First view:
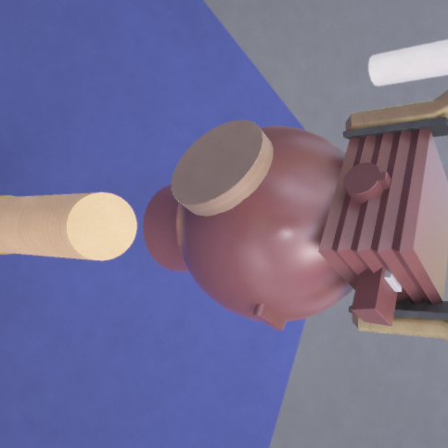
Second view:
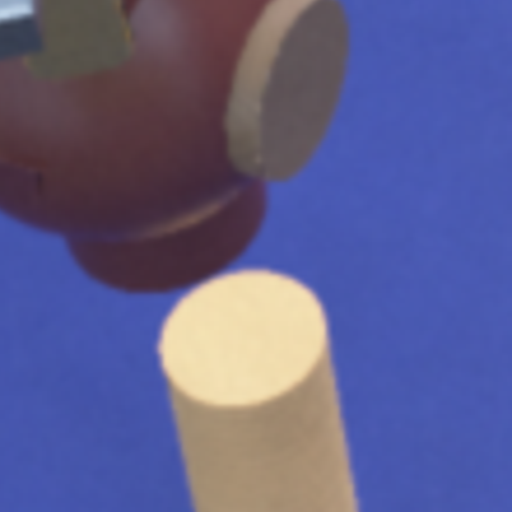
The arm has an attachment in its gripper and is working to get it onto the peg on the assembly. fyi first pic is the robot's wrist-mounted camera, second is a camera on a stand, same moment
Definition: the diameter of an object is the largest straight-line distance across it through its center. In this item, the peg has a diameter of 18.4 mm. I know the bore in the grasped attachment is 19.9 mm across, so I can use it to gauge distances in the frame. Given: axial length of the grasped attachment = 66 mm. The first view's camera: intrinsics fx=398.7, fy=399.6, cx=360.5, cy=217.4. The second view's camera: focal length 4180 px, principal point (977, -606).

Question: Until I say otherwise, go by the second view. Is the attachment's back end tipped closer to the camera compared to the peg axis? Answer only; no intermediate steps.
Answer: Yes
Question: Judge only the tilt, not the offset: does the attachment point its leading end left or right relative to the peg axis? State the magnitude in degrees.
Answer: 3.2 degrees right
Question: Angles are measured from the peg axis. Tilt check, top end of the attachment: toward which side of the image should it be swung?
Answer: Right
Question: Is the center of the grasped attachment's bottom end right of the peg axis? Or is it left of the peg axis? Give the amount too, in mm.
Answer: 5.4 mm left
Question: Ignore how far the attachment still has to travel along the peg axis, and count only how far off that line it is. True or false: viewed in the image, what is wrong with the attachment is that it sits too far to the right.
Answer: False
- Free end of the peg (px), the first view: (104, 226)
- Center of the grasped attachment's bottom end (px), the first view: (182, 227)
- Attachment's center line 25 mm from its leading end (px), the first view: (260, 224)
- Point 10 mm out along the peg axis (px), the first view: (126, 226)
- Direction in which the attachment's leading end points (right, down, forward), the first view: [-0.91, 0.03, 0.41]
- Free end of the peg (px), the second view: (243, 337)
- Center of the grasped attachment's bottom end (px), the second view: (166, 209)
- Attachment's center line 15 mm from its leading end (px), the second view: (140, 125)
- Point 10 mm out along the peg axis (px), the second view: (232, 282)
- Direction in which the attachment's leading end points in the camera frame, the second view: [0.05, 0.73, 0.68]
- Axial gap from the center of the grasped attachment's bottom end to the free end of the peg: 24.3 mm
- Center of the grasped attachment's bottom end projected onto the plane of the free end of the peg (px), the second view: (194, 345)
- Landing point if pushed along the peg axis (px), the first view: (124, 226)
